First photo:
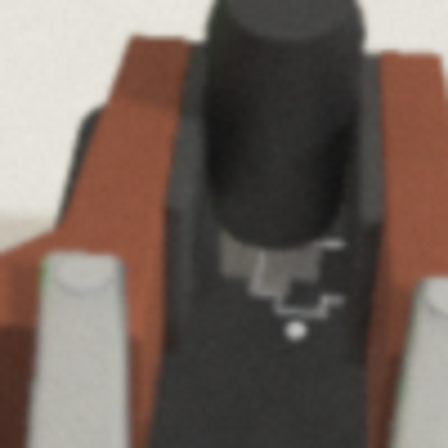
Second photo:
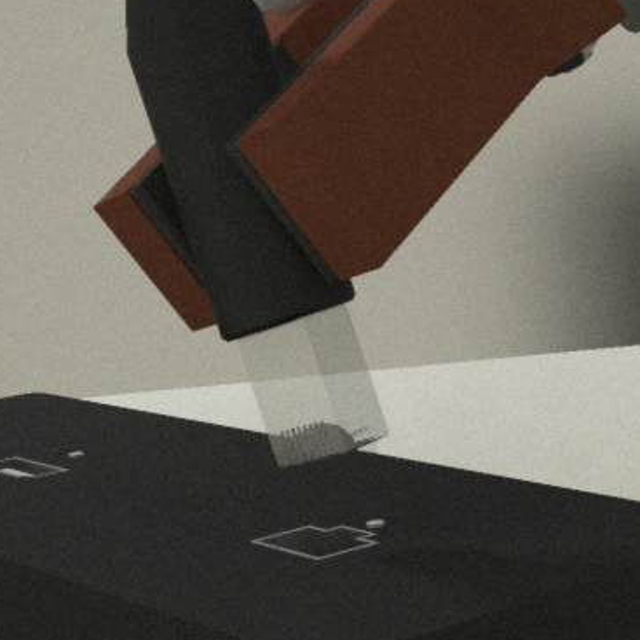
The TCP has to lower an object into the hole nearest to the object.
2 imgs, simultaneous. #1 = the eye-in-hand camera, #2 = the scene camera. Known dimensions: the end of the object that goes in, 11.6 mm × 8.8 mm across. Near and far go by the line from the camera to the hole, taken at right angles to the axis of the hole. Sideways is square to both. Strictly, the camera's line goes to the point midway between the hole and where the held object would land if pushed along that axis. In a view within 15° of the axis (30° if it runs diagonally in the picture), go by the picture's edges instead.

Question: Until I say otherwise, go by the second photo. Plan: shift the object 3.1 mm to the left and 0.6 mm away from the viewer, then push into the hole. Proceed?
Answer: Not yet. Tilt the object's rear end 13° to the right and 7° toward the viewer, pivoting on its tip. Twist it 7° clockwise, as seen from its rear end. Then make that move, and guide it straight in.

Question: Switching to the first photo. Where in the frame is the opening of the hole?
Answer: (307, 269)

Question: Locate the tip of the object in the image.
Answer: (270, 255)

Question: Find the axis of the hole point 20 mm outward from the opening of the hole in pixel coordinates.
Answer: (273, 207)

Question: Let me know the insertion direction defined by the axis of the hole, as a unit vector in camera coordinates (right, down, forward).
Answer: [0.25, 0.39, 0.89]

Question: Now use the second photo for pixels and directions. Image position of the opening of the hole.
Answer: (313, 542)

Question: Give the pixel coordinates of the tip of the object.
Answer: (334, 452)

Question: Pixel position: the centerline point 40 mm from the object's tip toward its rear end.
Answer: (217, 102)

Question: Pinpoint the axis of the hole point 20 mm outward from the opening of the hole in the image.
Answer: (297, 361)

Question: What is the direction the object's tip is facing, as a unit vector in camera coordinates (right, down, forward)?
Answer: [0.32, 0.95, -0.01]

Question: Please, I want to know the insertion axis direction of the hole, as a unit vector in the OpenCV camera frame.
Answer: [0.08, 0.99, 0.10]

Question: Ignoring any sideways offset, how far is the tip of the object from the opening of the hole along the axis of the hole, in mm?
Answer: 9.8 mm

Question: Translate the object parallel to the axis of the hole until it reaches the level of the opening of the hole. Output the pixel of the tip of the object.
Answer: (342, 541)

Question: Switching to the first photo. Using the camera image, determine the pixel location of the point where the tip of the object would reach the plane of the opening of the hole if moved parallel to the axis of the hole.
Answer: (287, 283)

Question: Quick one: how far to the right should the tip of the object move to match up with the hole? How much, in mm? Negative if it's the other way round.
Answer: 3.2

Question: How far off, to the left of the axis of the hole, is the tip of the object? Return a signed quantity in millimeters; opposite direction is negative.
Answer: 3.2
